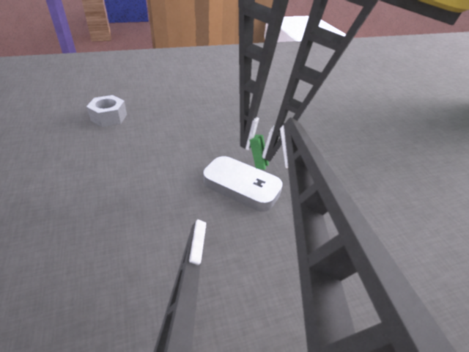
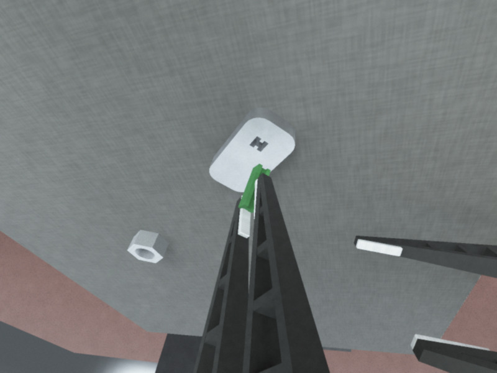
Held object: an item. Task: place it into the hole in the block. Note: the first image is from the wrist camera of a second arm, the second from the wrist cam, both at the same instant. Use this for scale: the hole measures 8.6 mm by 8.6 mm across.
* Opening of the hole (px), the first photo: (259, 182)
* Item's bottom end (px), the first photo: (262, 166)
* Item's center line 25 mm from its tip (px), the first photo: (256, 137)
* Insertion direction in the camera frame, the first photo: [-0.06, 0.74, 0.67]
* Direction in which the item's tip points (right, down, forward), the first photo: [0.23, 0.82, 0.52]
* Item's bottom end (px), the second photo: (261, 168)
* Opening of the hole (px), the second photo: (258, 144)
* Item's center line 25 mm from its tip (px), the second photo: (247, 208)
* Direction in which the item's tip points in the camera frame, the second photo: [0.32, -0.85, 0.43]
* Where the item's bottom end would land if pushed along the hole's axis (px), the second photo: (265, 145)
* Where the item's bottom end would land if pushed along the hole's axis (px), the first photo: (259, 186)
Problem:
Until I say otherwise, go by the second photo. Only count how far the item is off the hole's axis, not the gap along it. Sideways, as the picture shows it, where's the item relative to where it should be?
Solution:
Too far right
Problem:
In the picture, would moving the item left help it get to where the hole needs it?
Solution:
Yes
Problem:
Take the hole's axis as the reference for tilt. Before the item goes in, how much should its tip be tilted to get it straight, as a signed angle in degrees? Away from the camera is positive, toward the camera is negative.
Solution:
+17.1°
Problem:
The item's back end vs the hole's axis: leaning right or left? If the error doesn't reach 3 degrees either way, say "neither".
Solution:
Left
